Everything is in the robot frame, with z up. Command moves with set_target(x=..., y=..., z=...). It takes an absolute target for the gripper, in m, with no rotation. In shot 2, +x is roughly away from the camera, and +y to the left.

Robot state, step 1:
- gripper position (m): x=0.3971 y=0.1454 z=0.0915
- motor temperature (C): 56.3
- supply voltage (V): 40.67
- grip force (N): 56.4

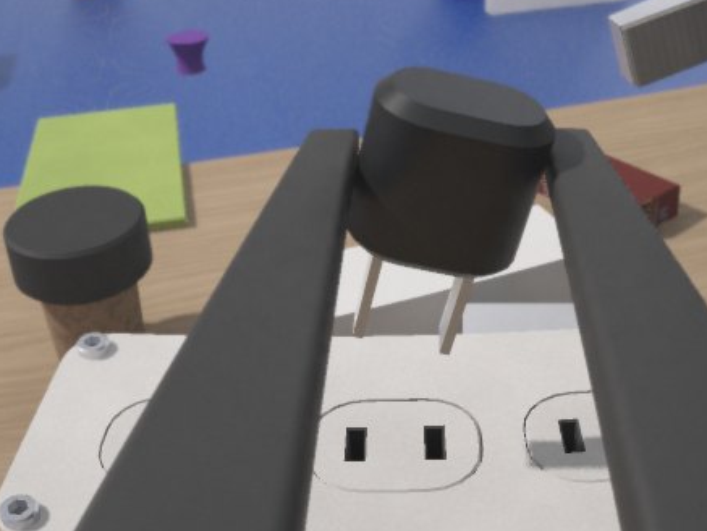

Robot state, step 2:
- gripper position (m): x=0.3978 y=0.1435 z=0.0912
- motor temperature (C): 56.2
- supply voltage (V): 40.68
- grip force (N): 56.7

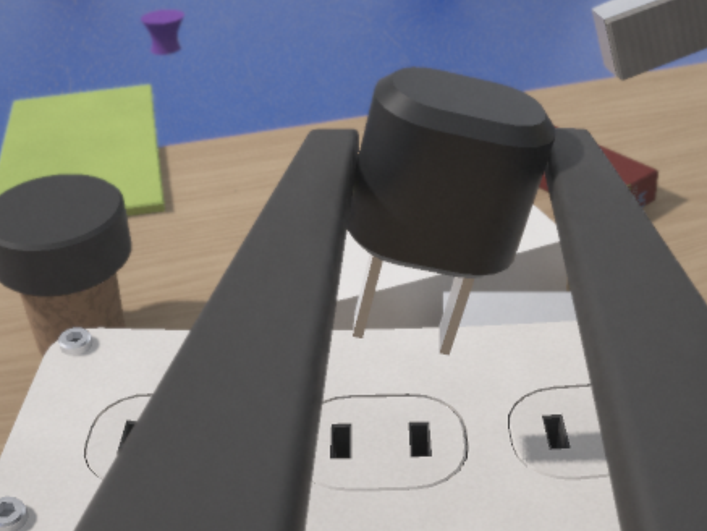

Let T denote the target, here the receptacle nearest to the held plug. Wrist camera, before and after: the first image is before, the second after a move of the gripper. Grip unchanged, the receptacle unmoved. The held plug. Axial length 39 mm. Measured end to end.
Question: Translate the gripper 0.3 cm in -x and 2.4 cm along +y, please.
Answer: set_target(x=0.3948, y=0.1675, z=0.0912)
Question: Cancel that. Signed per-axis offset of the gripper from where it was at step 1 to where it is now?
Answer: x=0.0007 y=-0.0019 z=-0.0003
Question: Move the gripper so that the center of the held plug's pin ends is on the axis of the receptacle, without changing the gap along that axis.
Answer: set_target(x=0.3995, y=0.1471, z=0.0912)
